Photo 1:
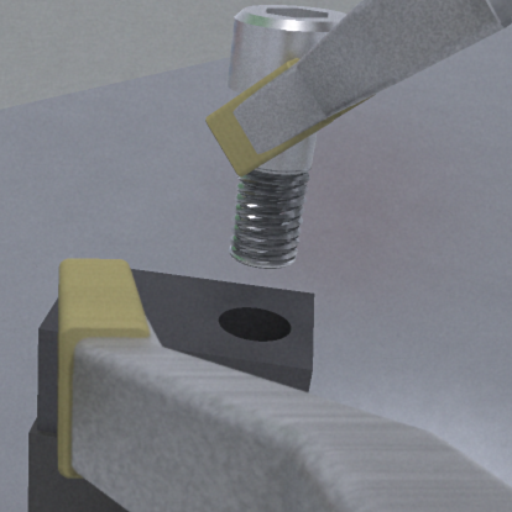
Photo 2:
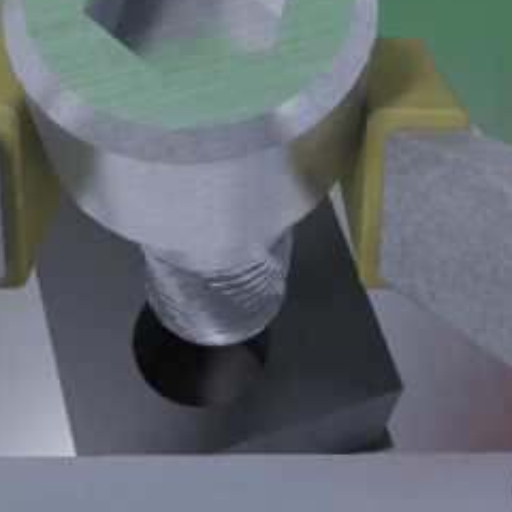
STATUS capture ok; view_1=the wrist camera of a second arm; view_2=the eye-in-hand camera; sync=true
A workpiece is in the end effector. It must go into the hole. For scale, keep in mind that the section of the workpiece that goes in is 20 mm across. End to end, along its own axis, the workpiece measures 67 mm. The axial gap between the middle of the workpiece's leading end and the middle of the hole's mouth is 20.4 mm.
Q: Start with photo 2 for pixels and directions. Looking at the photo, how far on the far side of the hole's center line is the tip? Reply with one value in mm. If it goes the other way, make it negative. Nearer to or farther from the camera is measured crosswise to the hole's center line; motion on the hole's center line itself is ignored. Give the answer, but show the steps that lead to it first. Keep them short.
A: Photo 2: tip at (218, 279), hole at (201, 337)
Photo 1: tip at (261, 255), hole at (254, 323)
Let g be the gap along the axis, d the offset away from photo 2's camera, and s the offset to the right in photo 2
s ≈ 3.4 mm
In photo 2 it looks 7.4 mm out along the axis: 0.3 g + 0.95 d - 0.03 s = 7.4
In photo 1 it looks 19.8 mm out along the axis: 0.89 g + 0.08 d + 0.45 s = 19.8
Solving: g = 20.4 mm, d = 1.5 mm
Answer: 1.5
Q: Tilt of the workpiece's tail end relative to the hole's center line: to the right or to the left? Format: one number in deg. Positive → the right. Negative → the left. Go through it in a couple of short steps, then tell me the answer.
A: Tip at (218, 279)
50 mm back along its center line: (200, 93)
If it were straight, that would be at (200, 93)
The difference has a component of 0.0 px to the left
At about 10.45 px/mm, that's 0.0 / 10.45 = 0.0 mm
Its tail end leans asin(0.0 / 50) = 0° that way
Answer: 0
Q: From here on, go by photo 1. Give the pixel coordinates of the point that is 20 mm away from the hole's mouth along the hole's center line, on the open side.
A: (263, 262)
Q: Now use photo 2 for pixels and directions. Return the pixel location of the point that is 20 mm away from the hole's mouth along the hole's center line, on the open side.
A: (195, 293)
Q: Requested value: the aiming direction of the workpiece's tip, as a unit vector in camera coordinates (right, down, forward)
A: [-0.04, 0.51, 0.86]
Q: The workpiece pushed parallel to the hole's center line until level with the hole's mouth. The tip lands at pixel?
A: (222, 326)
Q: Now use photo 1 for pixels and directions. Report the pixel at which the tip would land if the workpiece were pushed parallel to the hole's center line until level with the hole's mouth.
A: (252, 318)
